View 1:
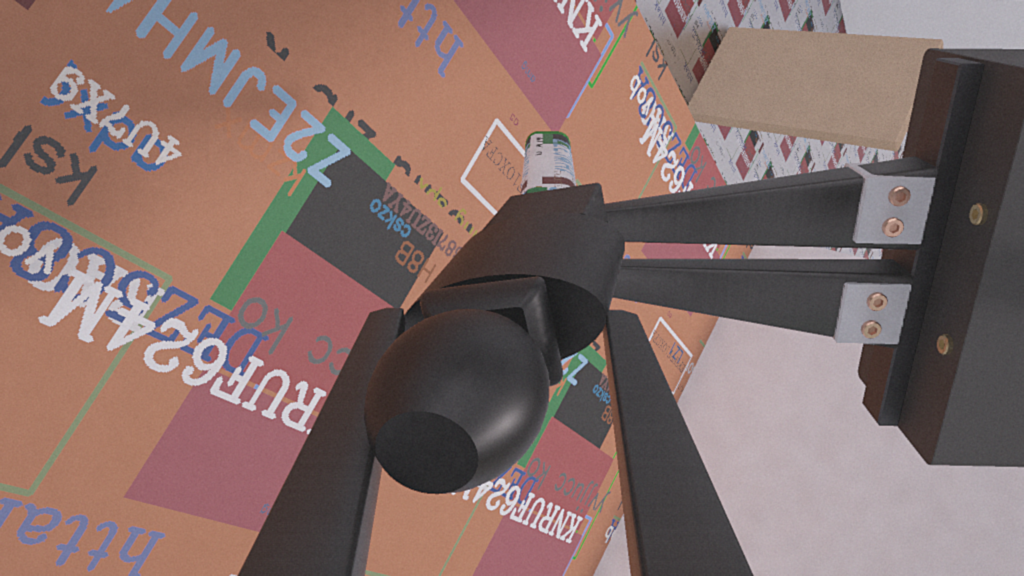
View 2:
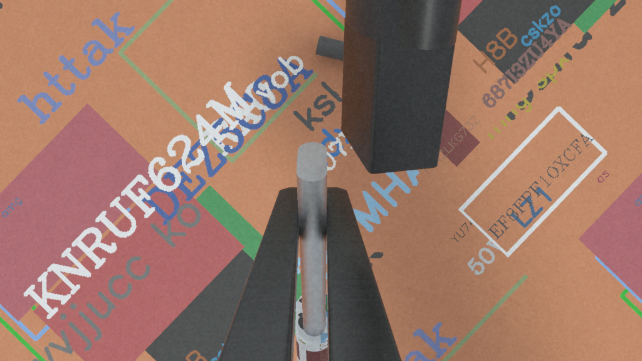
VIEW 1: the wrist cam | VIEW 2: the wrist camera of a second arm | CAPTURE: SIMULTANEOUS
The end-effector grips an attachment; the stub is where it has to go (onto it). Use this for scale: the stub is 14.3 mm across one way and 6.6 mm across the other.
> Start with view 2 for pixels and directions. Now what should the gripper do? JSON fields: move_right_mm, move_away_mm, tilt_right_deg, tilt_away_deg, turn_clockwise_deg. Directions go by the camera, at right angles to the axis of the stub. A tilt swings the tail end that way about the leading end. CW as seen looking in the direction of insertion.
{"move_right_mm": -15.8, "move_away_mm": 0.6, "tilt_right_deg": 0, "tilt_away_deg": -11, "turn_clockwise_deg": 13}
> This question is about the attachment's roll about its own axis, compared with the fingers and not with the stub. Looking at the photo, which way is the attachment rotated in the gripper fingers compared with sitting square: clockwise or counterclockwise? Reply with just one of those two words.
counterclockwise
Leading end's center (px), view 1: (559, 218)
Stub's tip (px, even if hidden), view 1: (550, 273)
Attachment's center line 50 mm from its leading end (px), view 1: (512, 302)
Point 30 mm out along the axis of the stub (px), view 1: (551, 326)
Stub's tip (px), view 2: (312, 160)
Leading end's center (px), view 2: (385, 147)
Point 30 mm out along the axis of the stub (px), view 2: (310, 29)
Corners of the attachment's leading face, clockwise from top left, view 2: (340, 130), (398, 125), (439, 168), (369, 175)
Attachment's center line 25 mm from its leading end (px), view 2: (395, 26)
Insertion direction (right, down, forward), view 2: [0.00, 0.77, 0.64]
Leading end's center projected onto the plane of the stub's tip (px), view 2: (383, 165)
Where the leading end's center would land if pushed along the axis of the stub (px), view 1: (559, 212)
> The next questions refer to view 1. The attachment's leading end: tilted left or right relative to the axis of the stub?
Right
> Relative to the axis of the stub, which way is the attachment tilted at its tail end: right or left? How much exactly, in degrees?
Left, 10°
